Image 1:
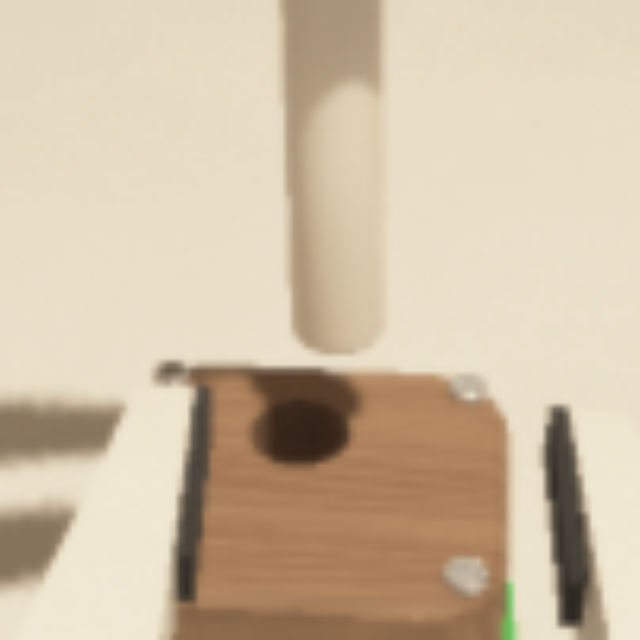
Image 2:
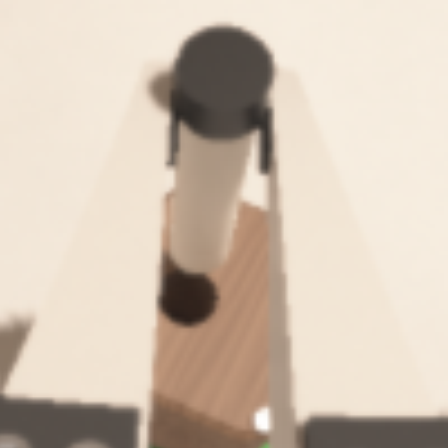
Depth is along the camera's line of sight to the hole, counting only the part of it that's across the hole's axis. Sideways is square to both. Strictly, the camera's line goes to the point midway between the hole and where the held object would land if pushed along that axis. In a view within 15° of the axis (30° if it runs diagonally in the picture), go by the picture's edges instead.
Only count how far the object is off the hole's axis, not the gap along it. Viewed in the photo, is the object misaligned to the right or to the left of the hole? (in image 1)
Right

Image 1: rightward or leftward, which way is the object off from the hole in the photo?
rightward

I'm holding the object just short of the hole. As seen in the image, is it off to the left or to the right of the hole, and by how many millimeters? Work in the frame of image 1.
To the right, 5.0 mm

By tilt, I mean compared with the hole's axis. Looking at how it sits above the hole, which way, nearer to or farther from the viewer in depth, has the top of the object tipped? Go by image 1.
Away from the viewer
